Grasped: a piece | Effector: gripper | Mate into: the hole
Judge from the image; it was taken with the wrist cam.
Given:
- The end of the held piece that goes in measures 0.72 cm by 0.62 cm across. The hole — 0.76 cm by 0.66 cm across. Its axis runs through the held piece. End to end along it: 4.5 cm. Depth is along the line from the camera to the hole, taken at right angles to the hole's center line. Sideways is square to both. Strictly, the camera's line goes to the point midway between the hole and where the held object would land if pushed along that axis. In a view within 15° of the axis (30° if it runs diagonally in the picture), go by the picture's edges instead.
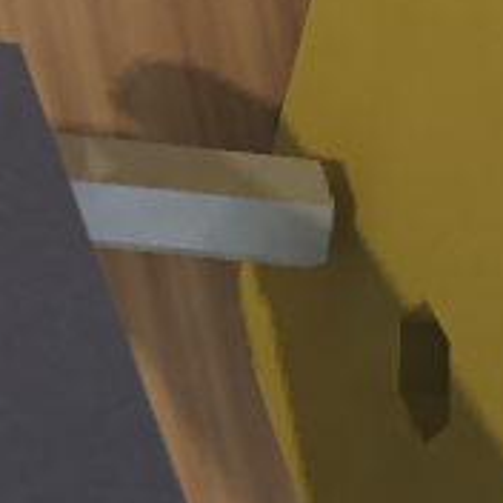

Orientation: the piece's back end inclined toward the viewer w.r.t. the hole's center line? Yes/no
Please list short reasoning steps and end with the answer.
If it were straight, the piece would be seen about 67° from end-on
It's seen about 69° from end-on
Its back end leans 69 - 67 = 2° away from the viewer, so its leading end points toward the viewer
Final answer: No

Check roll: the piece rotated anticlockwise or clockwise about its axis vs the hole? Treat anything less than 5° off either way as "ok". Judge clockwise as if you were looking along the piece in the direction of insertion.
Clockwise

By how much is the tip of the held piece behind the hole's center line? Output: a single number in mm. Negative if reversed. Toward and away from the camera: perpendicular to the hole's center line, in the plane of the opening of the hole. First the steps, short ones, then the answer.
Leading end at (318, 214), hole at (420, 368)
Gap along the axis ≈ 2.2 mm
Pushed straight in, it lands at (350, 218)
Its miss has a component of 66.6 px away from the viewer
Scale that way ≈ 7.0 px/mm
Offset = 66.6 / 7.0 = 9.5 mm
Final answer: +9.5

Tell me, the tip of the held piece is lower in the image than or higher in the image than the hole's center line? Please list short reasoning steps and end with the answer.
Leading end at (318, 214), hole at (420, 368)
Gap along the axis ≈ 2.2 mm
Pushed straight in, it lands at (350, 218)
Its miss has a component of 140.7 px toward the top of the picture
Scale that way ≈ 17.65 px/mm
Offset = 140.7 / 17.65 = 8.0 mm
Final answer: Higher
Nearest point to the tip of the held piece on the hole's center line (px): (384, 364)
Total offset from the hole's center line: 12.4 mm
